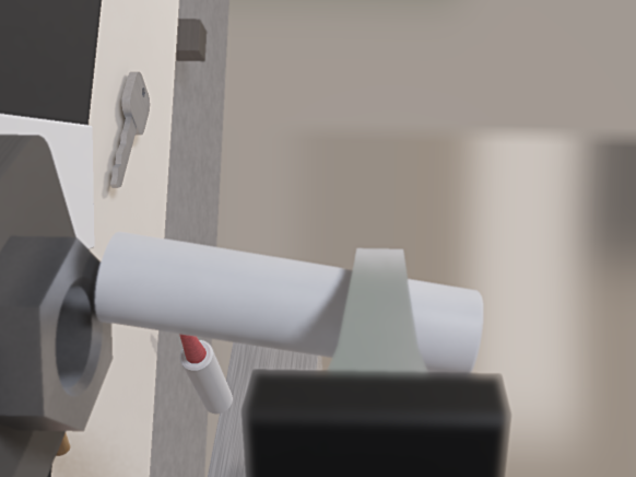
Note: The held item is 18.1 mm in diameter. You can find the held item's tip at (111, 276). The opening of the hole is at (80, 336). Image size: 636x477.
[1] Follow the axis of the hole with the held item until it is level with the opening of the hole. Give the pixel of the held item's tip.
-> (103, 276)
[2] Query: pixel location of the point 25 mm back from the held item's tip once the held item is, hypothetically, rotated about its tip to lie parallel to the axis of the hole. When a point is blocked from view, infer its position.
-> (238, 279)
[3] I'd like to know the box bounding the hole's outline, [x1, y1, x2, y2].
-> [58, 285, 99, 388]
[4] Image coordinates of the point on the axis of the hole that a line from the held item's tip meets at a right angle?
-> (89, 336)
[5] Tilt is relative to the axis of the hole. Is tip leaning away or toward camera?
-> toward
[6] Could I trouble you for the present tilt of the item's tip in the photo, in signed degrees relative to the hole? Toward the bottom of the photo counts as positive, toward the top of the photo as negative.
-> -8°
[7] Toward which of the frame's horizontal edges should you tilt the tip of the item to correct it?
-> Toward the bottom edge
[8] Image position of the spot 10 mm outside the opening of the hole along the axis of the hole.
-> (135, 337)
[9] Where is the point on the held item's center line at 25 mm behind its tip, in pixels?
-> (237, 296)
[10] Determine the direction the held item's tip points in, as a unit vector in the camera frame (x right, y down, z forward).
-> [-0.98, -0.17, -0.08]
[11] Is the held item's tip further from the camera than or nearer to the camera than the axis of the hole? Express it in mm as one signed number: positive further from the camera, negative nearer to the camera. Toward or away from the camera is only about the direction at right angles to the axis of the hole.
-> 9.6
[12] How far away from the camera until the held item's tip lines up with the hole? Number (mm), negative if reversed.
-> -9.6
